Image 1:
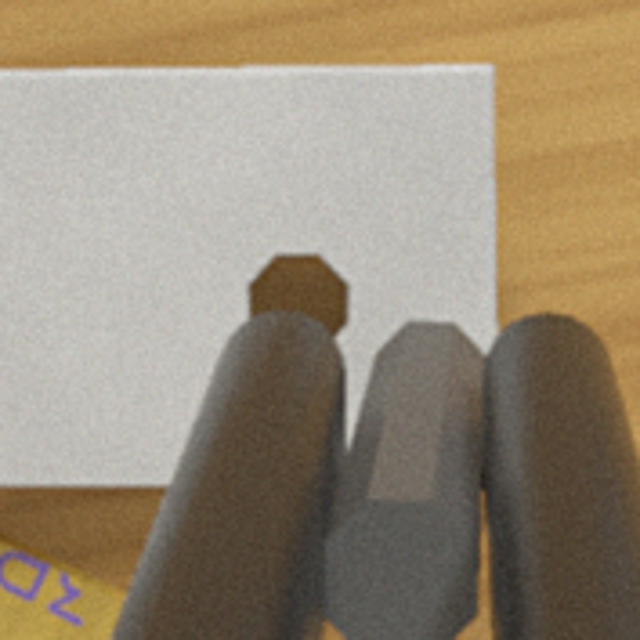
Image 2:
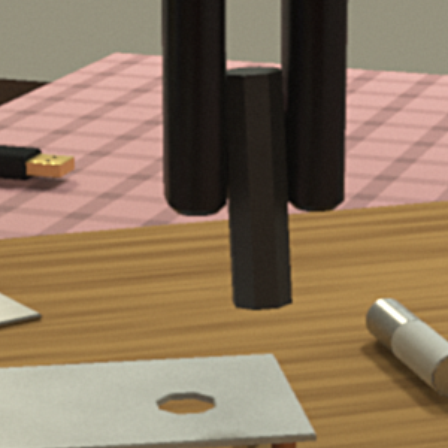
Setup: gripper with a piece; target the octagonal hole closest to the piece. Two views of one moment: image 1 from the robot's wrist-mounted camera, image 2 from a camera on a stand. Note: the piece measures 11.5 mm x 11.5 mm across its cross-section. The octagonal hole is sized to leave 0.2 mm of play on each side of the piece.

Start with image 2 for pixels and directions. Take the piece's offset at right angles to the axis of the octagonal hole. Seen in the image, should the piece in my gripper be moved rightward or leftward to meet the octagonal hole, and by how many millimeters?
Leftward, 15.5 mm

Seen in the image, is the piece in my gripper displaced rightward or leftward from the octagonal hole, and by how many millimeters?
Rightward, 15.5 mm

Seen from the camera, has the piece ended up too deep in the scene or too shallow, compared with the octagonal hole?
Too deep

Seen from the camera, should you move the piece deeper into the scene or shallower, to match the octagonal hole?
Shallower

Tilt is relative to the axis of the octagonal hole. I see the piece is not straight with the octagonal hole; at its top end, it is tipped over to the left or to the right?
It is tipped to the left.

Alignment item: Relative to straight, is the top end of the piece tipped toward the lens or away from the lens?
The top end is tipped 3.6° away from the lens.

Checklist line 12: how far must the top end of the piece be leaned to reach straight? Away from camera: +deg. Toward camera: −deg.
-3.6°
